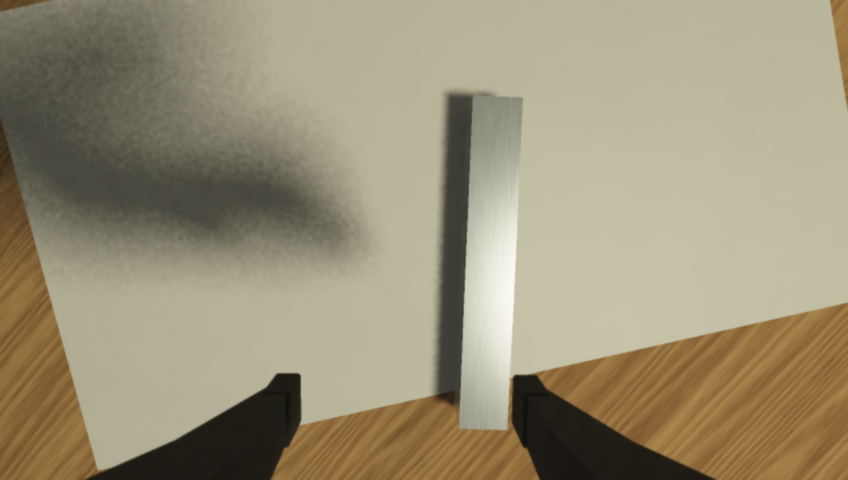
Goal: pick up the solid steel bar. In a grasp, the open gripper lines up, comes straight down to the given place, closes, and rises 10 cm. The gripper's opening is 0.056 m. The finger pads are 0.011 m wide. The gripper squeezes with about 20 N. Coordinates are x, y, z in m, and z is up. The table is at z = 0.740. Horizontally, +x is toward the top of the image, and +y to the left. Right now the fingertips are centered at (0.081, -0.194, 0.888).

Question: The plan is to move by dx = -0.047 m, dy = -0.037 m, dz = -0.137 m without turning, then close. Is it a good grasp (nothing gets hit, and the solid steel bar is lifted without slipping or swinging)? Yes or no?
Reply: No

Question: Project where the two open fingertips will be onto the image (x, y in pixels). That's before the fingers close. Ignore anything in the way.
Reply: (425, 394) and (535, 395)

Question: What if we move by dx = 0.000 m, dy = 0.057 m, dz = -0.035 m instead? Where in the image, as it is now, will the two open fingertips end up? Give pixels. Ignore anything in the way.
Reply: (144, 361) and (318, 363)

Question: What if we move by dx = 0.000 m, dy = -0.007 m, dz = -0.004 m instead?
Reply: (331, 391) and (535, 392)

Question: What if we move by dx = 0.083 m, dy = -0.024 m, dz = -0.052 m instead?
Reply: (396, 109) and (558, 112)

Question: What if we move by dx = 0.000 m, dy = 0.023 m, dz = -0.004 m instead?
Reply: (220, 393) and (427, 395)

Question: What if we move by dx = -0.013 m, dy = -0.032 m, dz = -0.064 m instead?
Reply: (418, 371) and (565, 372)

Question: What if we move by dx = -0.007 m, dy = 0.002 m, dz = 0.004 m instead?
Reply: (289, 430) and (505, 431)

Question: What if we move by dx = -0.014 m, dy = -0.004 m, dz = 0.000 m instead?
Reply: (317, 447) and (525, 448)
